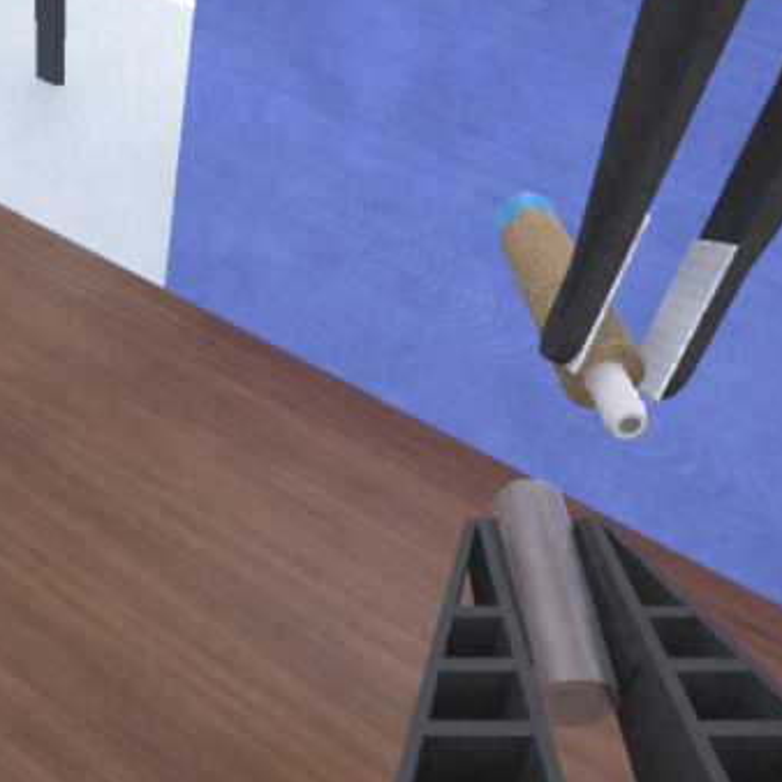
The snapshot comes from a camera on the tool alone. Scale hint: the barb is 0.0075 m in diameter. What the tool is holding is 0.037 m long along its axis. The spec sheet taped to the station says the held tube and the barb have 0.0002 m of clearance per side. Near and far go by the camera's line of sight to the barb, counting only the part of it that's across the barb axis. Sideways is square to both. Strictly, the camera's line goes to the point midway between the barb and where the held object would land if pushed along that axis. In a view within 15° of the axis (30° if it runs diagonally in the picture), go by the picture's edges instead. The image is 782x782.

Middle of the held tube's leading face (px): (526,502)
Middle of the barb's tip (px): (629,425)
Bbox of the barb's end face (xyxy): [612, 412, 646, 438]
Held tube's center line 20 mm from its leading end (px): (548,597)
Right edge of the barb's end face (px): (646,419)
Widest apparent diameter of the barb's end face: 36 px
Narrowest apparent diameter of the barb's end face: 24 px
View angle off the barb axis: 43.3 deg
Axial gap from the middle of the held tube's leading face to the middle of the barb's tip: 10.3 mm
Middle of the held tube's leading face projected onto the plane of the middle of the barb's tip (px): (514,462)
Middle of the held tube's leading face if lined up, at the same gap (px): (649,464)
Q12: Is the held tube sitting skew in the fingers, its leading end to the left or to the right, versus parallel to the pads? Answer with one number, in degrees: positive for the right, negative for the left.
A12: +3.1
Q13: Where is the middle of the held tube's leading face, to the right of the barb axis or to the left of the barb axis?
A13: Left
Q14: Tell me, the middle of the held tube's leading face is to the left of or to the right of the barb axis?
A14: Left
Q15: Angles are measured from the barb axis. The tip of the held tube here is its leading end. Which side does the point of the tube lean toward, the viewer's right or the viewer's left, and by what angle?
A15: The viewer's right, 2.4°
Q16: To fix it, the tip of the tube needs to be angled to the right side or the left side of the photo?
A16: It needs to be angled to the left side.
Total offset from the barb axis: 20.4 mm
